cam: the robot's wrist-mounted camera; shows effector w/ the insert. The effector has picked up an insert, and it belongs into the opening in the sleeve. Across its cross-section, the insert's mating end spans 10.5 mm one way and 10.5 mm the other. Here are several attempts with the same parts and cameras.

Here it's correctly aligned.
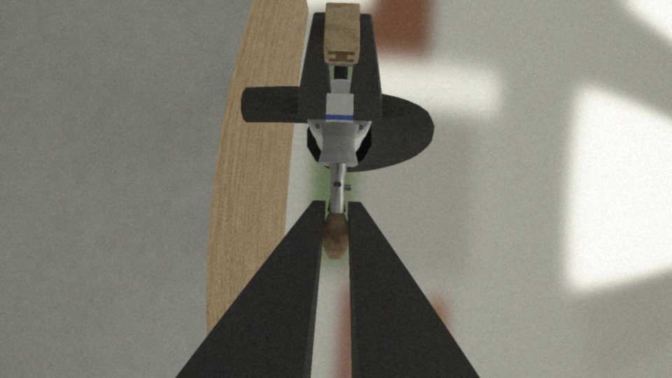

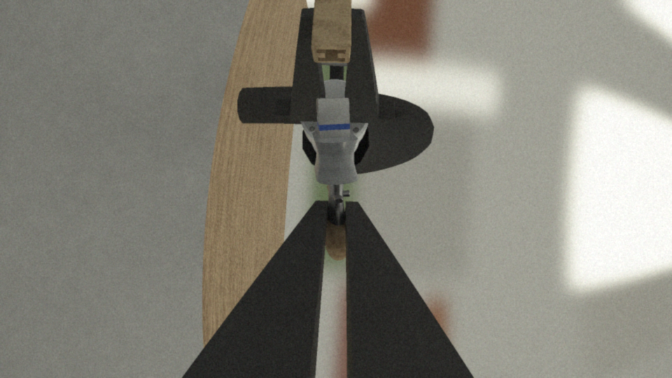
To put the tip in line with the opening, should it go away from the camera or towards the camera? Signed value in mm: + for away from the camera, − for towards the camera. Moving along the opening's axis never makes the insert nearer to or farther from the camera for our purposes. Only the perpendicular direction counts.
+5.5
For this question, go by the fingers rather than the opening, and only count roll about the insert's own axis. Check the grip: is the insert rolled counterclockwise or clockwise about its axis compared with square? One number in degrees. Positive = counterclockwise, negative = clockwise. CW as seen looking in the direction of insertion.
-8
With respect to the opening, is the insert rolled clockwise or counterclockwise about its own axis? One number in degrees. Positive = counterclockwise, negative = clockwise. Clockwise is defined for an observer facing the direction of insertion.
-8
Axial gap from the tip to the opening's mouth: 19.7 mm

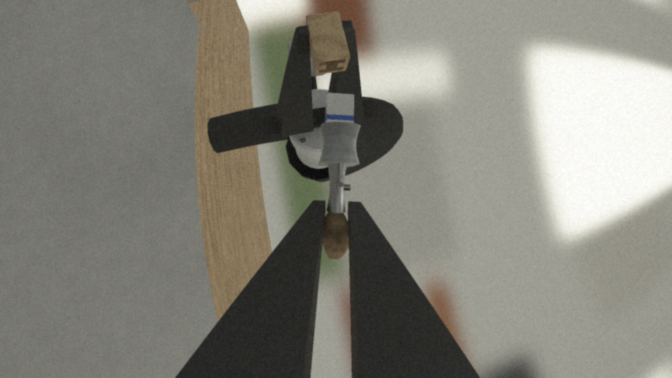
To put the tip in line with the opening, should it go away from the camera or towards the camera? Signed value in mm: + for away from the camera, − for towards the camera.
+2.2
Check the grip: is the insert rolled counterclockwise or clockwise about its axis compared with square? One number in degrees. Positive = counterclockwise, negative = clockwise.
-6
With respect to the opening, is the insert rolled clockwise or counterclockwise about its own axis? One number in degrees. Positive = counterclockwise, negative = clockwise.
-1
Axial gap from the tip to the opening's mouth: 15.5 mm

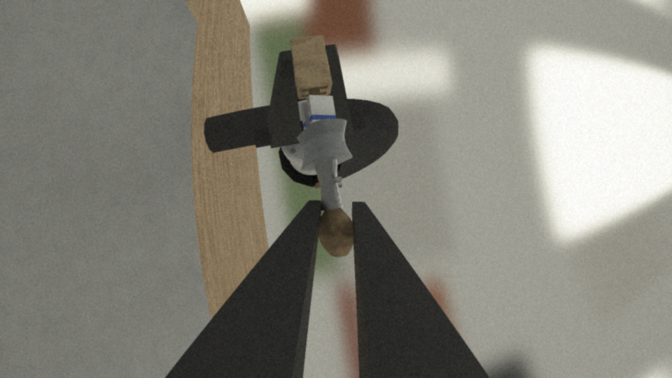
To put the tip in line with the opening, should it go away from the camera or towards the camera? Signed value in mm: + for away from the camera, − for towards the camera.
+2.0
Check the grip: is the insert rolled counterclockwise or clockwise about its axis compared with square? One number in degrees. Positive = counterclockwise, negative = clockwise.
-26
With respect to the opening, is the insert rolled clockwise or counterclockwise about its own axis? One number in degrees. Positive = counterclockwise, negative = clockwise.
-21
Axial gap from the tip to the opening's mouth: 4.6 mm

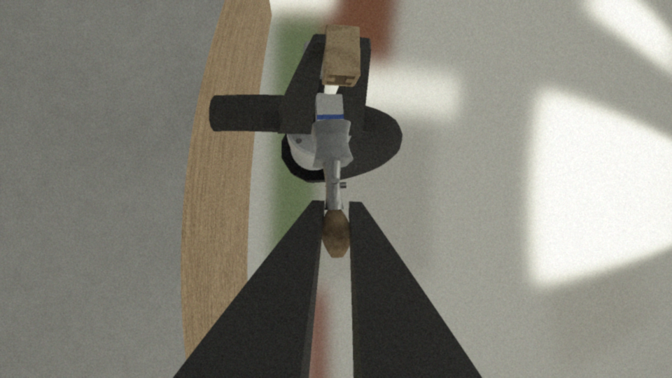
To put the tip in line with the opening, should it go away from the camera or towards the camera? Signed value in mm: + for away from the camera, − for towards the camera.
+0.2
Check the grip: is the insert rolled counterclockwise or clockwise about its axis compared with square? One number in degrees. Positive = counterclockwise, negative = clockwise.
-7
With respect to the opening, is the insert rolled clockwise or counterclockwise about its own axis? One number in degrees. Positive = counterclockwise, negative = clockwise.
+1
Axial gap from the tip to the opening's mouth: 8.7 mm

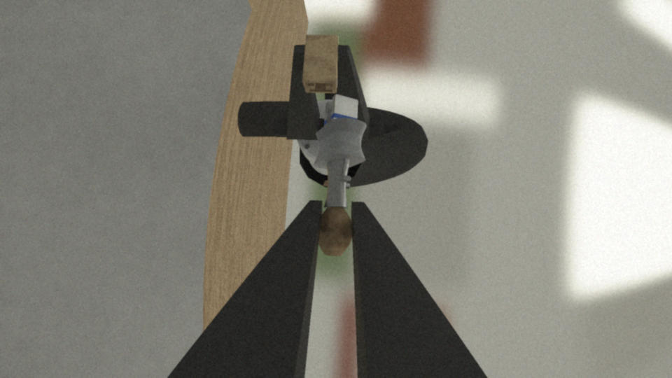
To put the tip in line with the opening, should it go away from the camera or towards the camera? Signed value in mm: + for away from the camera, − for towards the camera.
+2.2
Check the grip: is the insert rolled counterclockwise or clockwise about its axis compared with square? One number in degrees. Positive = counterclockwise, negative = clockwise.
-25
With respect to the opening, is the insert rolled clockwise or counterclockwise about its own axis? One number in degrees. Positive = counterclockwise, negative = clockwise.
-25
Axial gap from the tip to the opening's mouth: 7.0 mm

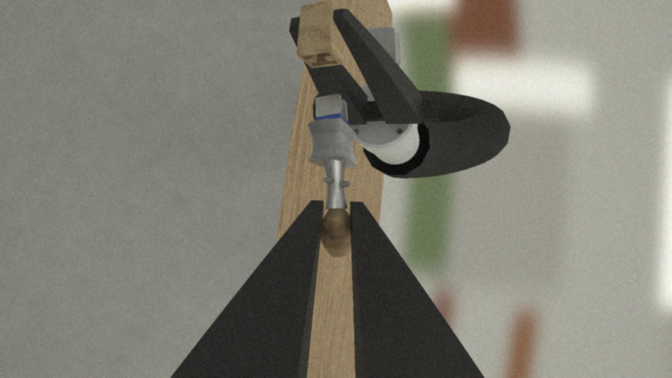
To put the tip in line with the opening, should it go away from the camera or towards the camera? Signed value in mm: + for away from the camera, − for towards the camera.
-12.1
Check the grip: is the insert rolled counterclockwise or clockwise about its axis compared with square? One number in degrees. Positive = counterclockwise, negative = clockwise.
+19
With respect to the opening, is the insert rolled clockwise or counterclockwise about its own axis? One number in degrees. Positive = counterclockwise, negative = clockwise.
-1
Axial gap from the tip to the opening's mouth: 13.3 mm

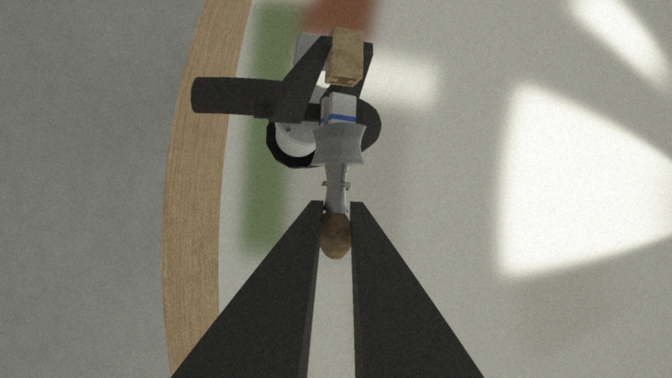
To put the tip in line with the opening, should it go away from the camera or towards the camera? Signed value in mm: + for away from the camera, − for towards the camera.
+12.5
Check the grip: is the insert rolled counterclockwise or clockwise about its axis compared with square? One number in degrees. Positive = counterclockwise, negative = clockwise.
-27
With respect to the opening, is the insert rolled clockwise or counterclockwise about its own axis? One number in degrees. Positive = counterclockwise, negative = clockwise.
-14
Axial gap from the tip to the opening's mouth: 11.4 mm
